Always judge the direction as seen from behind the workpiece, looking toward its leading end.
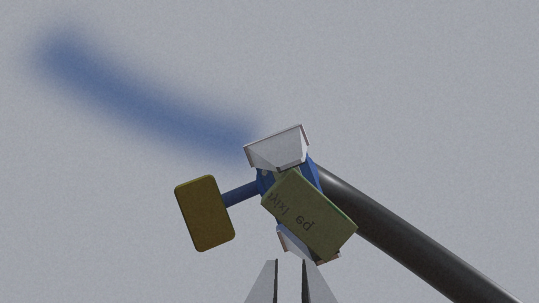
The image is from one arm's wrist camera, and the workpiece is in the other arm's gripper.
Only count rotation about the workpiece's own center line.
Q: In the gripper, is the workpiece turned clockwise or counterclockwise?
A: Clockwise
